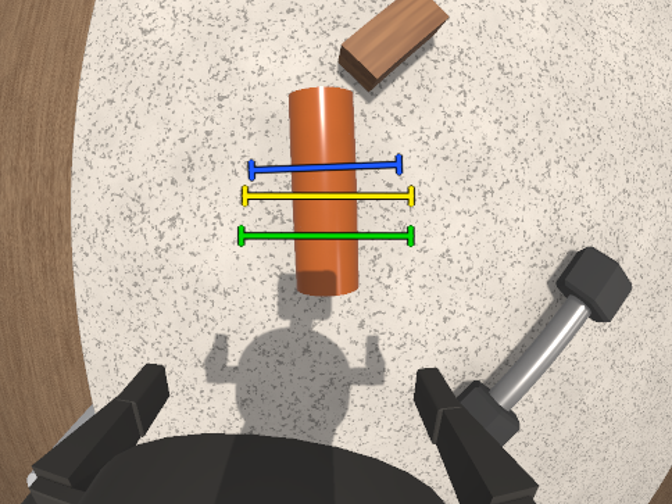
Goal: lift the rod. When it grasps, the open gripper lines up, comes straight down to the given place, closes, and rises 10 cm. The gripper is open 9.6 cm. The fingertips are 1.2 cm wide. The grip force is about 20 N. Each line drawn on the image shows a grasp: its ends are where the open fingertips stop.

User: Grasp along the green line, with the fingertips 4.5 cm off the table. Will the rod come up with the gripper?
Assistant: No
